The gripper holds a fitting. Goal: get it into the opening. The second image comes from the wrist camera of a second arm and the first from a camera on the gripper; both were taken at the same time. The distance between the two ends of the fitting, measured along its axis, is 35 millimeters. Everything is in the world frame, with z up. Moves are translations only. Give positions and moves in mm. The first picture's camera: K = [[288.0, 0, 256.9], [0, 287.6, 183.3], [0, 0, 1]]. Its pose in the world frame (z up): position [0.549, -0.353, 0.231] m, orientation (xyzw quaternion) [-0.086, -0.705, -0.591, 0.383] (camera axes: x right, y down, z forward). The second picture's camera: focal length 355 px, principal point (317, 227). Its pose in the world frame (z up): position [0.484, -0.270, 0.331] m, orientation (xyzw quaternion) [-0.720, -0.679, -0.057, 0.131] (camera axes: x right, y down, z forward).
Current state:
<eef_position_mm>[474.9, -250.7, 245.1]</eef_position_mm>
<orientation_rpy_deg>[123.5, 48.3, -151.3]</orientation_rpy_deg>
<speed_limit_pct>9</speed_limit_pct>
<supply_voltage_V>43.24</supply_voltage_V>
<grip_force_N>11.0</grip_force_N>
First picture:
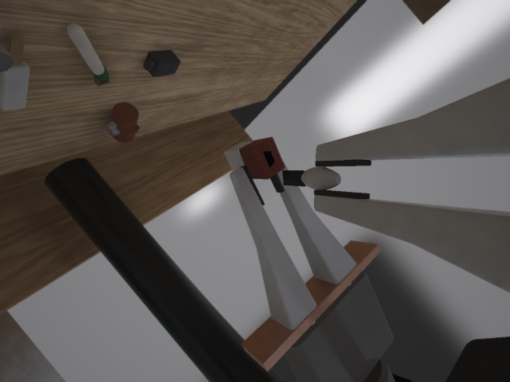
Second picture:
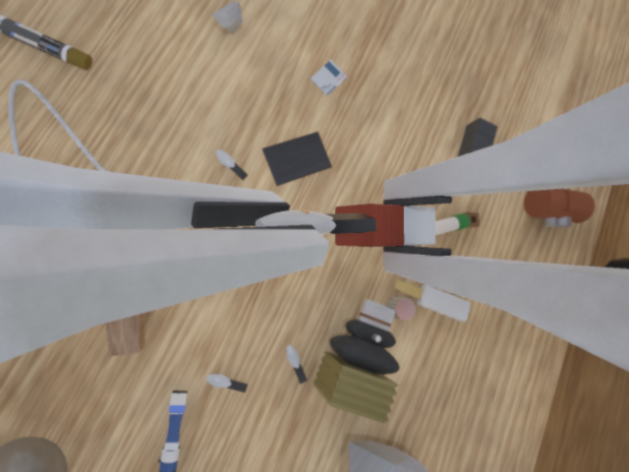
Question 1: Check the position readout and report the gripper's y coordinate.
-250.7

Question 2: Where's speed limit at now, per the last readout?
9%

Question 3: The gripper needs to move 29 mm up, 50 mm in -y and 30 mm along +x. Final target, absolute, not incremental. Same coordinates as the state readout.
[504.9, -300.7, 274.1]
